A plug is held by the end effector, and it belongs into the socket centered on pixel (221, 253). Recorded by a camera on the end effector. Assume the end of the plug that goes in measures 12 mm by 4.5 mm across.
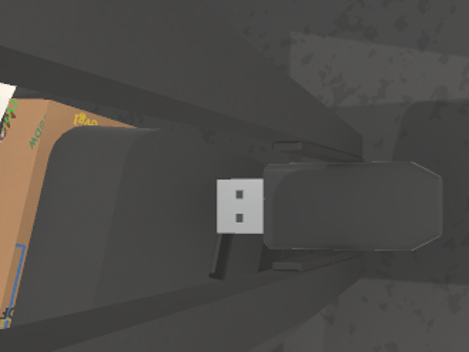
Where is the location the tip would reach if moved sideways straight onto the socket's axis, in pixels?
[233, 256]
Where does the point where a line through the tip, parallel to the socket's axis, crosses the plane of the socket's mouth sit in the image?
[209, 204]
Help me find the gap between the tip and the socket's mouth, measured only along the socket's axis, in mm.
3.9
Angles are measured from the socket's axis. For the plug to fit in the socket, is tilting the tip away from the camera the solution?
Yes
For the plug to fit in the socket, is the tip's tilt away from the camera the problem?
No
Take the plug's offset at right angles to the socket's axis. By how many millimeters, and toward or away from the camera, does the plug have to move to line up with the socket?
6.6 mm away from the camera.
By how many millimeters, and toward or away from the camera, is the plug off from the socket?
6.6 mm toward the camera.
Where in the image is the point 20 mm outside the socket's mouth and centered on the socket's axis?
[287, 266]
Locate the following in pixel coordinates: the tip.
[221, 206]
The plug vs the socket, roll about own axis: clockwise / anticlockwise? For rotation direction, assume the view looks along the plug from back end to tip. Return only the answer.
Anticlockwise
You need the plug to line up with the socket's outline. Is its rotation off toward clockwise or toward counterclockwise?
It's off toward counterclockwise.
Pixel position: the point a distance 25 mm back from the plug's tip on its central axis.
[326, 206]
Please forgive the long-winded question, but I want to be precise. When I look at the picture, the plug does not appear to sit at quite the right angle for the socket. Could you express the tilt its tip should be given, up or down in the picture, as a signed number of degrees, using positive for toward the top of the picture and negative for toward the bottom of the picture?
+8.0°
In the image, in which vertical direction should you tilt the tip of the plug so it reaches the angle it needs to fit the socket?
Up
